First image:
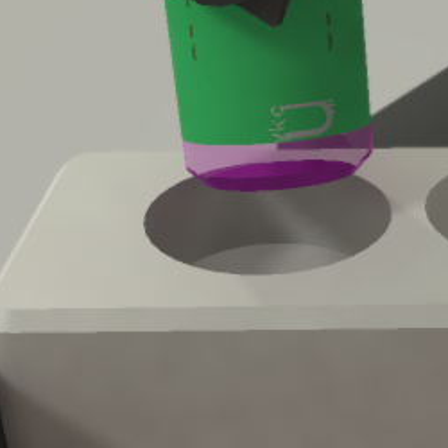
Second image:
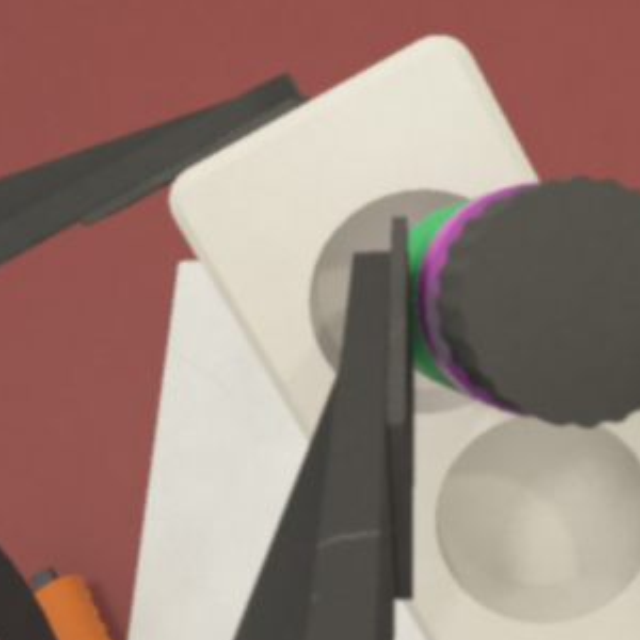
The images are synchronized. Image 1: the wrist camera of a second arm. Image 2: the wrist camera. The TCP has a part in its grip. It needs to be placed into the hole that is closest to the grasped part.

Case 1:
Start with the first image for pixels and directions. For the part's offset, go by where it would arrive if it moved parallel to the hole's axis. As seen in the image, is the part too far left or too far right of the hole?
Too far right

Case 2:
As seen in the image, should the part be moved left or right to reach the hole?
Left

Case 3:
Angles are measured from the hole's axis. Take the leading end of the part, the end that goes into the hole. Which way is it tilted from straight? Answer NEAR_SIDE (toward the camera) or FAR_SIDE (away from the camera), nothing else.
NEAR_SIDE

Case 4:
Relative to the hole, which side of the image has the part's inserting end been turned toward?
Right

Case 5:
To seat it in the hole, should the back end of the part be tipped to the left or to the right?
right

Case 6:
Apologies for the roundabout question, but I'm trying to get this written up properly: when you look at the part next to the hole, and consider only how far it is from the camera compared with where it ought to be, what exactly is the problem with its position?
It's too far from the camera

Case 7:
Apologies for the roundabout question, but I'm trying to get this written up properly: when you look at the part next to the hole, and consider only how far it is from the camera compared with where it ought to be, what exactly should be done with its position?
Move it closer to the camera
